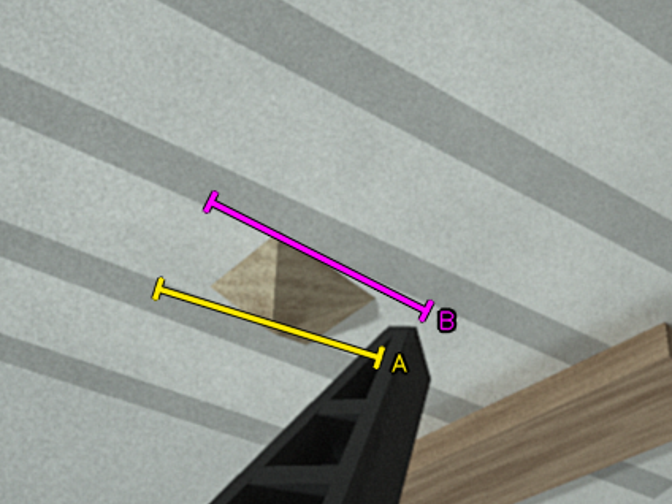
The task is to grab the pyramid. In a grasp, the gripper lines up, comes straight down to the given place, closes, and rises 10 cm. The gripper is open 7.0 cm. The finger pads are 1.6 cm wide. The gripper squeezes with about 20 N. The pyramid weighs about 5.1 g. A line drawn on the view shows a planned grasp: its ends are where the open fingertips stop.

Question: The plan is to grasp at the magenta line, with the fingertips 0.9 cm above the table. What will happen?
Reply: The fingers miss it, and close on air.
